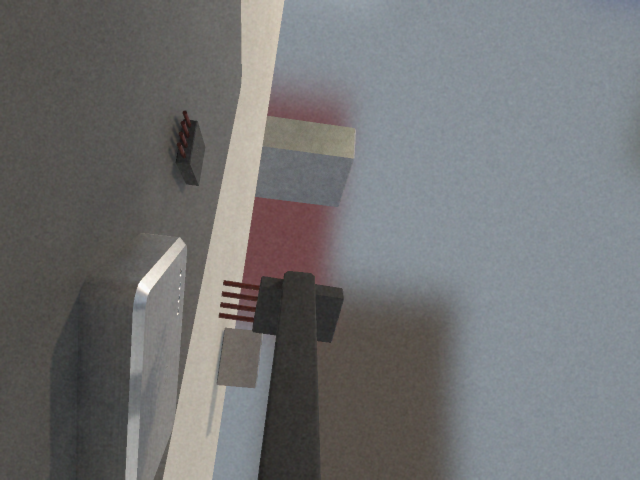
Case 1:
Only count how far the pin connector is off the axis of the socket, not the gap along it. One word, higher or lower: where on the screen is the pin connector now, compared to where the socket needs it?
lower
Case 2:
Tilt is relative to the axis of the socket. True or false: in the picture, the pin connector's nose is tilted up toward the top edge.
True
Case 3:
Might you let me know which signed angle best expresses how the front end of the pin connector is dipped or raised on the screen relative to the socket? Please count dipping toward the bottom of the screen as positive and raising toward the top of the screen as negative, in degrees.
-2°
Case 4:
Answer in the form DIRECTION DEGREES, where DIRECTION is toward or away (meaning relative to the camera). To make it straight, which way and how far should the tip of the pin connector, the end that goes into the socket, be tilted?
away 3
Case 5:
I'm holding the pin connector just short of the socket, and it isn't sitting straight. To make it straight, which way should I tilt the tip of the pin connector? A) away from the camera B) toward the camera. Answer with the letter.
A
